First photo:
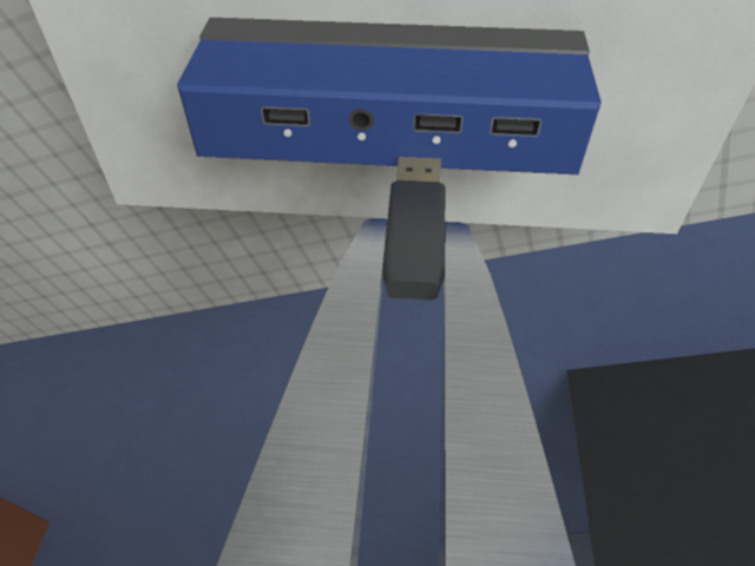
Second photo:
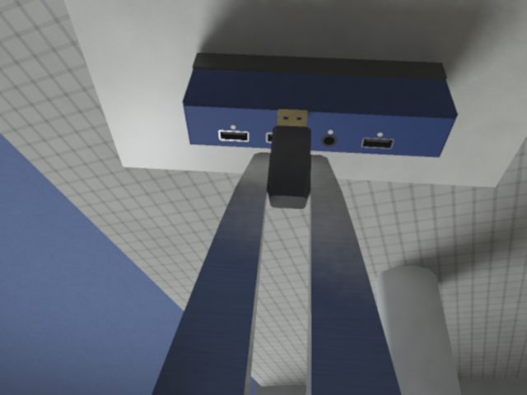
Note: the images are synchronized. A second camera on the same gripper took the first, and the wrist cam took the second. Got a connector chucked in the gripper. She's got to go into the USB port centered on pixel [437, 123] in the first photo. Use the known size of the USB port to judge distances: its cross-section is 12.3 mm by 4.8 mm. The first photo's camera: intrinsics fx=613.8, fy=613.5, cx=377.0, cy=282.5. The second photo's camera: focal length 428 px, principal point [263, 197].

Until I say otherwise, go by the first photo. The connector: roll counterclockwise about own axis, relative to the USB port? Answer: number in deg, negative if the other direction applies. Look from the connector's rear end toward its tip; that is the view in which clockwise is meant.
0
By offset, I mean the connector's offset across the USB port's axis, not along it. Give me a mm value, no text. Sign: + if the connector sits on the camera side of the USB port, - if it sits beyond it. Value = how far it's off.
-13.6
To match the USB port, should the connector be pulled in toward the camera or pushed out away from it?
Pulled in
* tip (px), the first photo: [419, 163]
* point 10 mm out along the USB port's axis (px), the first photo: [437, 146]
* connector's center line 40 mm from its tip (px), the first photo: [413, 267]
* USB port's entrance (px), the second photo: [281, 138]
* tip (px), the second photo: [292, 113]
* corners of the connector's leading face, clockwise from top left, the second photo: [278, 108], [307, 110], [307, 118], [277, 117]
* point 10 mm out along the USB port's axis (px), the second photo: [280, 154]
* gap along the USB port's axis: 0.0002 m
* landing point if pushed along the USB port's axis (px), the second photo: [292, 113]
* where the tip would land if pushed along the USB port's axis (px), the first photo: [419, 163]
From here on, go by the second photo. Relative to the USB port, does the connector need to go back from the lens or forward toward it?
Back from the lens, 13.7 mm.
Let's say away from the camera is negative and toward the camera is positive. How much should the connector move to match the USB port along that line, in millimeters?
-13.7 mm
